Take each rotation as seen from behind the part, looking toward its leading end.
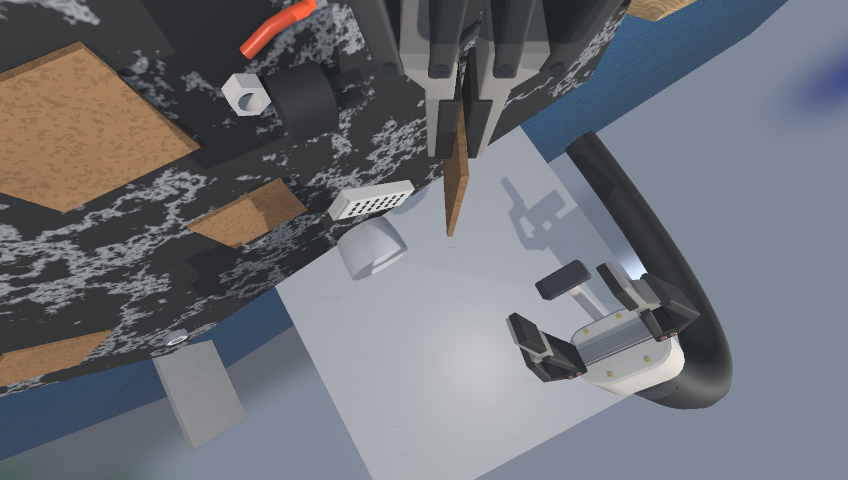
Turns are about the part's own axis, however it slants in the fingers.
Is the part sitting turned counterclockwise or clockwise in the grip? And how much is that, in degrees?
2 deg counterclockwise

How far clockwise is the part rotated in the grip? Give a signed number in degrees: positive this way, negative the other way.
-2
